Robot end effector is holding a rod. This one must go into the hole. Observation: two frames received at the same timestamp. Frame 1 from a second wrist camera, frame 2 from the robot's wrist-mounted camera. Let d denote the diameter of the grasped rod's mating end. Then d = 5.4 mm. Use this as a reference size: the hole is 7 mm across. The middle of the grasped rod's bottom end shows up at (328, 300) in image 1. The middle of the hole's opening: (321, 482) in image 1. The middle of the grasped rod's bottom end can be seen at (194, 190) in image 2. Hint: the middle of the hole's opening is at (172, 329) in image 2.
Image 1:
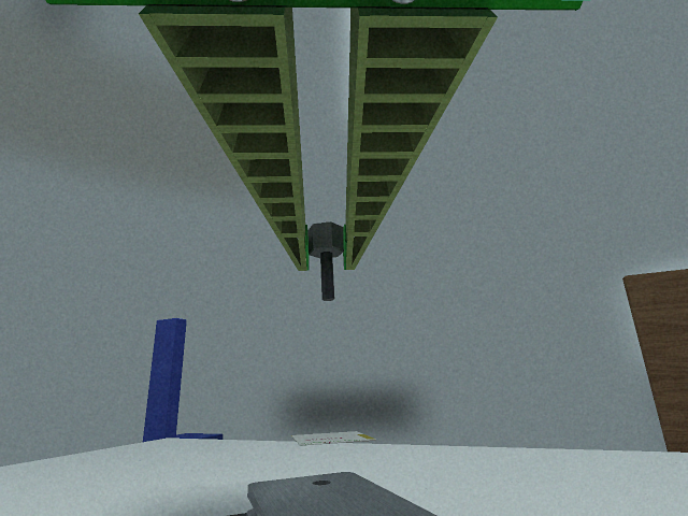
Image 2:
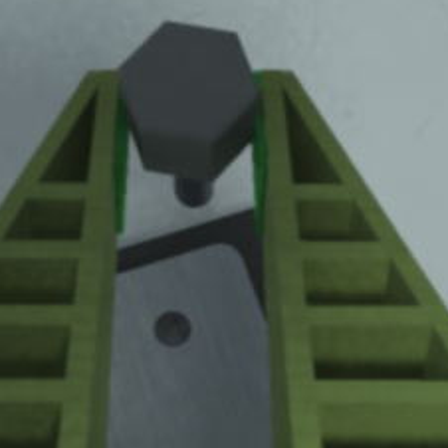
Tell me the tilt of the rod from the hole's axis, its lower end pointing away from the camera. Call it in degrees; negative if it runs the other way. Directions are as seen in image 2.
0.3
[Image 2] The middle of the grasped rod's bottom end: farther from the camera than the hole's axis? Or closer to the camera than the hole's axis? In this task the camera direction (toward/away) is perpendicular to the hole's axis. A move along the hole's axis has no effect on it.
closer
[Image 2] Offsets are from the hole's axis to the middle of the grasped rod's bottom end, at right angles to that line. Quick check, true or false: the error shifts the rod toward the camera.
True
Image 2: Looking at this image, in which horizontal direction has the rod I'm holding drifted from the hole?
To the right.
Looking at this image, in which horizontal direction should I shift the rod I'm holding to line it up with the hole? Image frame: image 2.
To the left.
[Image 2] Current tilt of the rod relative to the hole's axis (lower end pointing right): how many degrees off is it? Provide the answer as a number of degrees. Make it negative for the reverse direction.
1.3
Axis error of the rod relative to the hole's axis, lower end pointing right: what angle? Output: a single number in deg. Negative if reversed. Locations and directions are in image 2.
1.3
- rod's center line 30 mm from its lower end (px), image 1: (325, 233)
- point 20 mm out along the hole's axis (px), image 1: (321, 424)
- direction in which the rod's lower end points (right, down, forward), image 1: [0.05, 0.95, -0.30]
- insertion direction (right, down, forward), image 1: [0.03, 0.95, -0.31]
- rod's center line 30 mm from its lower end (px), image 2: (189, 89)
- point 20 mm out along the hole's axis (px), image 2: (171, 295)
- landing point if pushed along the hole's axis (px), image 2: (192, 335)
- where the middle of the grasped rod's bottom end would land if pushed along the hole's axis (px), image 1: (331, 483)
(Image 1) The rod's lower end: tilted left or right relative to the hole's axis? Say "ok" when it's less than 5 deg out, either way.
ok
